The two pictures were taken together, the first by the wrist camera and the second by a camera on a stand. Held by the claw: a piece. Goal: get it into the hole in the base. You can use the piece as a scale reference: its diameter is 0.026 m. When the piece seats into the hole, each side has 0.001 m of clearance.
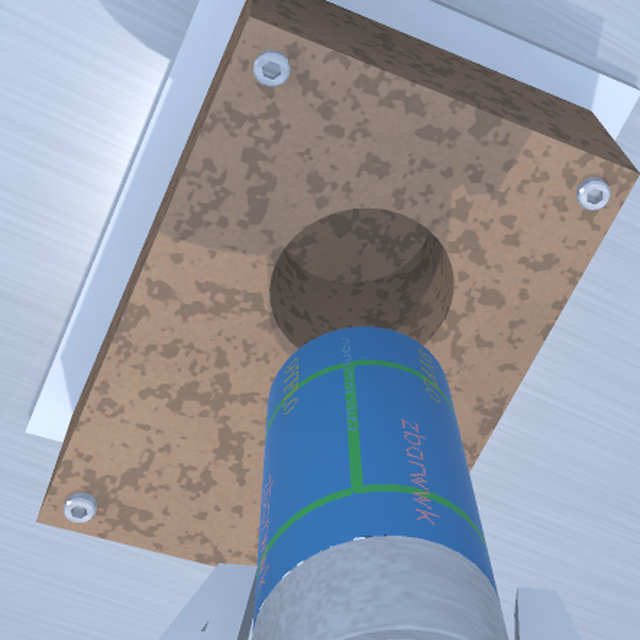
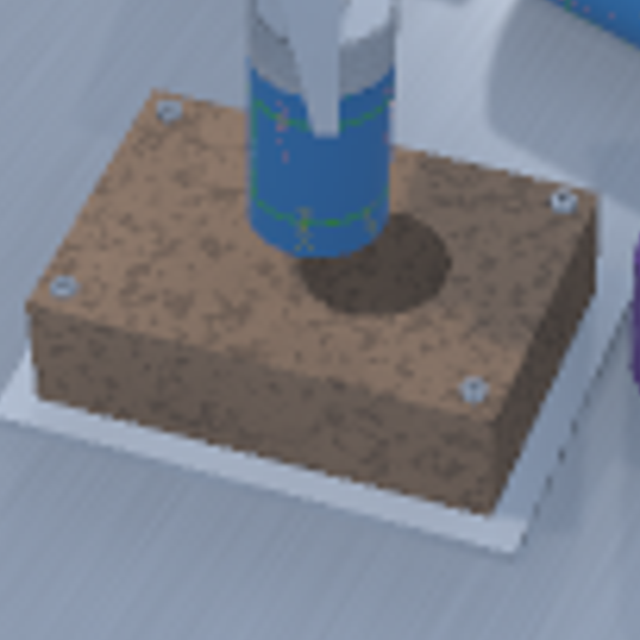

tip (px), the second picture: [317, 210]
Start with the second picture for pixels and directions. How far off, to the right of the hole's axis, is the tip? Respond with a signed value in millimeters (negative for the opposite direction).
-10
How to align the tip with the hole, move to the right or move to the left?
right
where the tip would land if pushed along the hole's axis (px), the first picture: [354, 349]
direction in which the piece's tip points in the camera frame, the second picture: [0.03, 0.68, 0.74]
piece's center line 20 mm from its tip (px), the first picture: [368, 506]
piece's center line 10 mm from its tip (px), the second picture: [318, 170]
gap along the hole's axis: 13 mm
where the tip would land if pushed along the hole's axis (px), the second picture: [318, 262]
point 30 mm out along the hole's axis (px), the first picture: [377, 423]
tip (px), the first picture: [359, 405]
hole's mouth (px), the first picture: [363, 290]
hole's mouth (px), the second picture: [375, 263]
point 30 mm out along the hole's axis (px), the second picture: [373, 144]
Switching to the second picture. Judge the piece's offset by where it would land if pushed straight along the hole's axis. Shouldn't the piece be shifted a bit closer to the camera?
Yes
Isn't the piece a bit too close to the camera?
No
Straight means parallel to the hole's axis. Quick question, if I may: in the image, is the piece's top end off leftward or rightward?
It is off 3° rightward.
